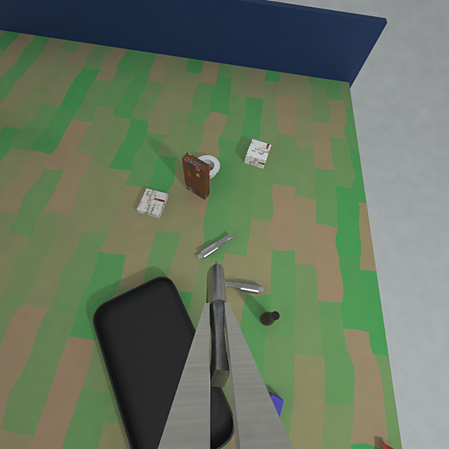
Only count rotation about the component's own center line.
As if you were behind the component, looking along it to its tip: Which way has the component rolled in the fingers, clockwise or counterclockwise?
clockwise
